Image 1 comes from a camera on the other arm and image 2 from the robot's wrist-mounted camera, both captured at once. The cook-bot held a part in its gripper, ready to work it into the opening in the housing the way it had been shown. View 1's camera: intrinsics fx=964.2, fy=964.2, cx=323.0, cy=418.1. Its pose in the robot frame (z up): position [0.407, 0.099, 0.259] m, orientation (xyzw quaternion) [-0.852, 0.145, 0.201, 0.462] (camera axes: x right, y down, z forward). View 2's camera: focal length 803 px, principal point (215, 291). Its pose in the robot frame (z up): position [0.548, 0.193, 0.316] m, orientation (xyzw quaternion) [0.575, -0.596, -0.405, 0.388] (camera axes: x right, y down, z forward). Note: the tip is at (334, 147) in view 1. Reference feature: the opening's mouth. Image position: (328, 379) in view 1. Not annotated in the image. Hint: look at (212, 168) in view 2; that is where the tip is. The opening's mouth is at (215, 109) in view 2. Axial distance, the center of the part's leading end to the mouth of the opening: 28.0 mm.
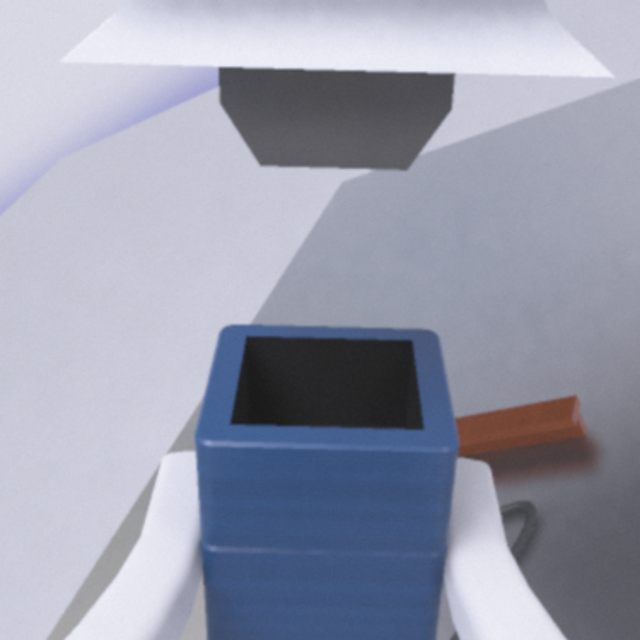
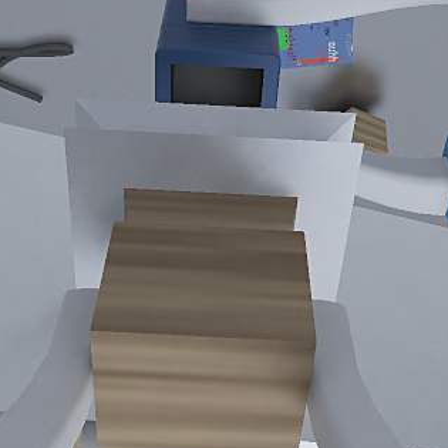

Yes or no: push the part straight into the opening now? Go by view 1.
Yes. It's lined up and straight, so guide it straight in.
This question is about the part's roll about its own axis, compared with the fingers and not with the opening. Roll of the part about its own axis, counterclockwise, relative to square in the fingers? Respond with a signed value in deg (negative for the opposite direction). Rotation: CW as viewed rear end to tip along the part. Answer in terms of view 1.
0
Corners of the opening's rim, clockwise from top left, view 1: (246, 335), (412, 340), (424, 430), (229, 424)
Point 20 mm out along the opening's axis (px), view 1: (332, 219)
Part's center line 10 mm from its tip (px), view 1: (337, 46)
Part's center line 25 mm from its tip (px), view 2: (208, 236)
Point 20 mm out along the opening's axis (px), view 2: (213, 150)
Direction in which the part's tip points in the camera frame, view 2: [0.02, -0.62, 0.78]
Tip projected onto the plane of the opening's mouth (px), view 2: (215, 109)
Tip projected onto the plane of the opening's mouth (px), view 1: (328, 379)
